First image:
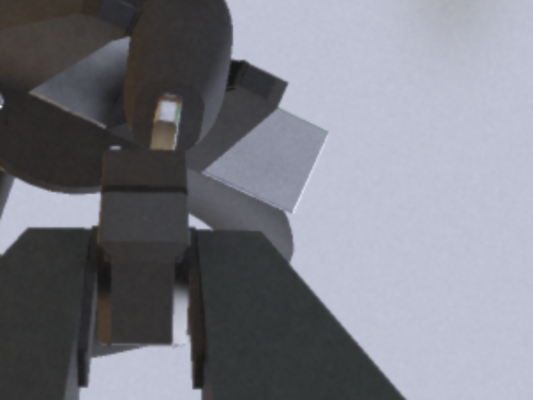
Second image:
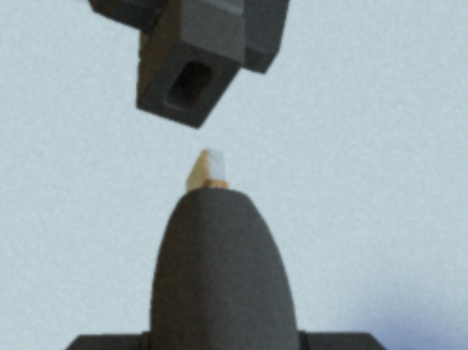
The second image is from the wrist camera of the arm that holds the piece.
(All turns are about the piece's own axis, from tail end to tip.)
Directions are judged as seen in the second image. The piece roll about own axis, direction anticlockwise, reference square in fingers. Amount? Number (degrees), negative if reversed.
-21

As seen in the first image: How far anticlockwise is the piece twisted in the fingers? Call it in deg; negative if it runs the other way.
21

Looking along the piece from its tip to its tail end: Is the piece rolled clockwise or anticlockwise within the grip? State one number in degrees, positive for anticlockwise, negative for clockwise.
21

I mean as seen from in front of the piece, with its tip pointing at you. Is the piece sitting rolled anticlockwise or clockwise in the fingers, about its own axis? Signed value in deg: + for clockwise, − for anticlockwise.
-21
